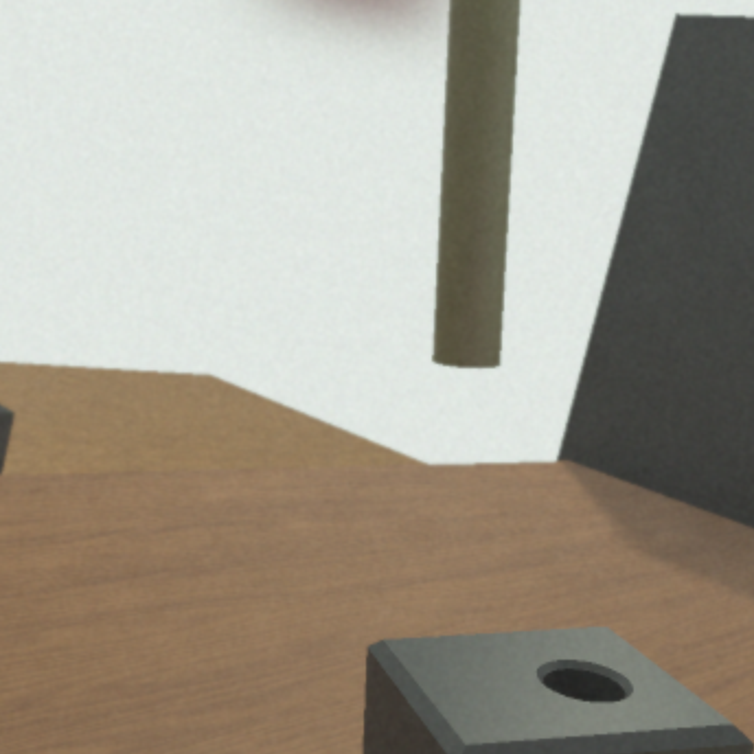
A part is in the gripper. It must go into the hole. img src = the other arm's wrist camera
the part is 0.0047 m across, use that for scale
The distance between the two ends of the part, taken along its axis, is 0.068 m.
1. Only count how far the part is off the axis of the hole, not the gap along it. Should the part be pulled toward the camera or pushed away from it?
pushed

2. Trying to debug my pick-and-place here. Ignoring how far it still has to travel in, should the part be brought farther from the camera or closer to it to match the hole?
Farther

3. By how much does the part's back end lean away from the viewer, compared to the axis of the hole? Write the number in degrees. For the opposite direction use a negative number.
0

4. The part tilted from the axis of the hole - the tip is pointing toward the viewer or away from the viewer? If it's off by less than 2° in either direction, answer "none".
none
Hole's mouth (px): (584, 680)
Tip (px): (466, 362)
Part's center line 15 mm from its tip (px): (477, 145)
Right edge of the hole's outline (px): (625, 686)
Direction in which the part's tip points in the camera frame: [-0.02, 0.99, 0.12]
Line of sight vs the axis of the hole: 66°
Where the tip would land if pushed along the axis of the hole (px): (449, 691)
